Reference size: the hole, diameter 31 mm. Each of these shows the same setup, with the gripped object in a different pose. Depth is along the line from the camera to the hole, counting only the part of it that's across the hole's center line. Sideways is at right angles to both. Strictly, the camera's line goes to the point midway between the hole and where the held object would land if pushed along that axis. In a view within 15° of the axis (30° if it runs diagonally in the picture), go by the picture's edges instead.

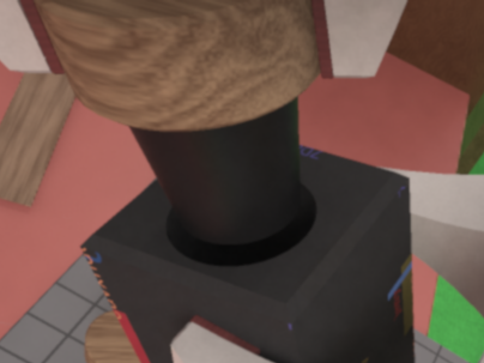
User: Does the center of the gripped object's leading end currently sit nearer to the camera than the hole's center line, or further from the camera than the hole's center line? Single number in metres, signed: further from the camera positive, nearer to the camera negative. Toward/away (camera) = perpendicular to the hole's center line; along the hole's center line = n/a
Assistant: 0.0000

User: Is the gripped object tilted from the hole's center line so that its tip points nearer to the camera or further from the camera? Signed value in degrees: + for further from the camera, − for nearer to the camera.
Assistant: 0

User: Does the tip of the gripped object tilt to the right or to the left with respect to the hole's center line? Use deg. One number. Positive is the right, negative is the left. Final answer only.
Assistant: 0

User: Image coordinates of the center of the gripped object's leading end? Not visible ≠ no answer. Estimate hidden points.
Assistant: x=240, y=204

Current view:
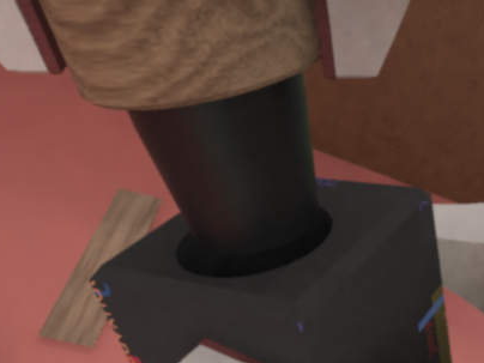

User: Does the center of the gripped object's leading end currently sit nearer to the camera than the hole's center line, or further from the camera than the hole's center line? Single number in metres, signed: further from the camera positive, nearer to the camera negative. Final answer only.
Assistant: 0.0023

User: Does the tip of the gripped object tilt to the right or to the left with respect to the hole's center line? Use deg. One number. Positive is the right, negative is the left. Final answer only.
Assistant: 1

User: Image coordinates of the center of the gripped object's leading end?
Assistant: x=258, y=223

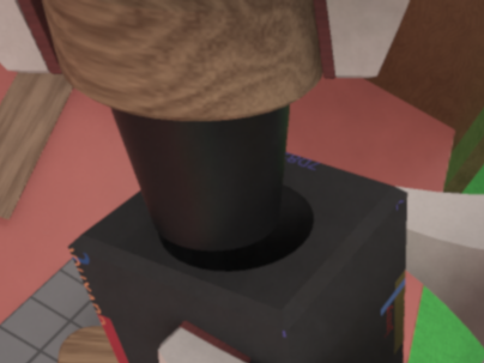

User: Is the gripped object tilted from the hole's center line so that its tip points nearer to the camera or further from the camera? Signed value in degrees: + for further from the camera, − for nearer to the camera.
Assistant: -2

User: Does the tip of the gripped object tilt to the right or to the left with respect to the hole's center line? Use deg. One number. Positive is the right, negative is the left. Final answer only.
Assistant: -4

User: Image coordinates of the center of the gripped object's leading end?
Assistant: x=217, y=214

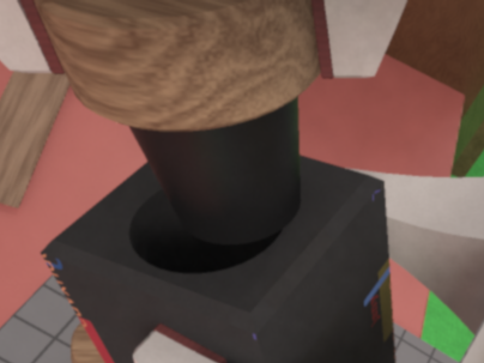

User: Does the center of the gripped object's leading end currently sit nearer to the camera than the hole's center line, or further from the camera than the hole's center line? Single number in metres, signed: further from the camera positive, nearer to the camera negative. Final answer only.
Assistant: 0.0026

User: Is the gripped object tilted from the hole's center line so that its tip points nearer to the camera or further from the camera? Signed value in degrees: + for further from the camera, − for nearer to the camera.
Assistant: 0

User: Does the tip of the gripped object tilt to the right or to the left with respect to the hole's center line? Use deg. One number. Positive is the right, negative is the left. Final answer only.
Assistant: 0

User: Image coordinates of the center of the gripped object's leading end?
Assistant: x=240, y=204

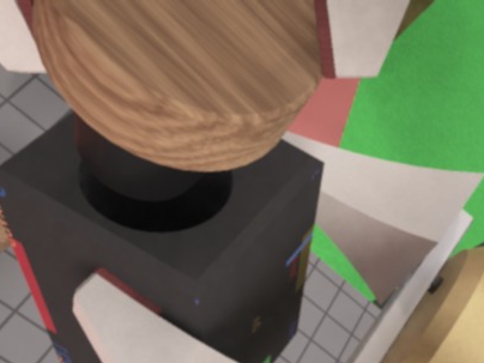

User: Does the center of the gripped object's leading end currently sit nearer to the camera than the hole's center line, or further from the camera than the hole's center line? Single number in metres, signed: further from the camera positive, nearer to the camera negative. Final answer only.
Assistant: 0.0018

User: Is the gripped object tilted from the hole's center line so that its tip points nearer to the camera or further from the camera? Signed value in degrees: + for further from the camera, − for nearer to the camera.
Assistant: 16

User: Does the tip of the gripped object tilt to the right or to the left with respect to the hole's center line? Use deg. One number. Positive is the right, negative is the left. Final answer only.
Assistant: -14

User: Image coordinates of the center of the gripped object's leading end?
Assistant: x=141, y=145

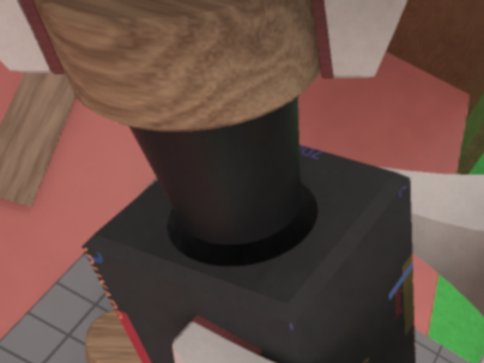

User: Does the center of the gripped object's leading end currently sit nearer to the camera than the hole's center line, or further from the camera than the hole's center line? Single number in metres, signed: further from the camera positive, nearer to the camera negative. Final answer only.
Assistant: 0.0000

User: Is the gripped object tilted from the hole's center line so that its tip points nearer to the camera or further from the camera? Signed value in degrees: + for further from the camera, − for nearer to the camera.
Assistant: 0

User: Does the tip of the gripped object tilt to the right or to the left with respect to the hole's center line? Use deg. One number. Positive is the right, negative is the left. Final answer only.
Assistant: 0

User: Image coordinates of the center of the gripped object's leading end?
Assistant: x=240, y=204

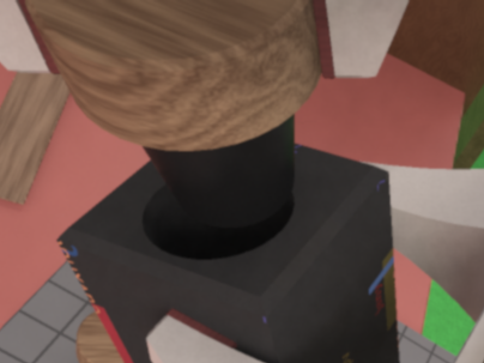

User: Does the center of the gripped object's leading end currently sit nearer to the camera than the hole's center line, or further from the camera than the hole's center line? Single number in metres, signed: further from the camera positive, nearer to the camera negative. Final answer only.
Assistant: 0.0045

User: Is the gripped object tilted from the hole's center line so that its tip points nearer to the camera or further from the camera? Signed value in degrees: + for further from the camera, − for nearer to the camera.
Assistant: 12

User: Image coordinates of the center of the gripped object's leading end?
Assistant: x=234, y=180

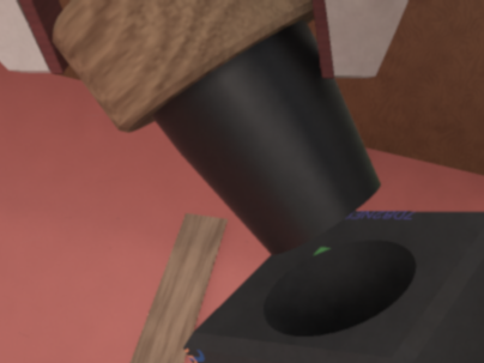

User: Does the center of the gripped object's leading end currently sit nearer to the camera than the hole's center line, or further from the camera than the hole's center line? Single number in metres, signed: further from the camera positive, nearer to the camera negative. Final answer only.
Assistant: 0.0054

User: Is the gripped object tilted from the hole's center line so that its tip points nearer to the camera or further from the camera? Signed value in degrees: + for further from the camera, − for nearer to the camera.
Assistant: -15

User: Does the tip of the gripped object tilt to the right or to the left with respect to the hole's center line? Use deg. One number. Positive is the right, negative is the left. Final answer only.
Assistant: 11

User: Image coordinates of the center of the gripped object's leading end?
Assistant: x=325, y=217
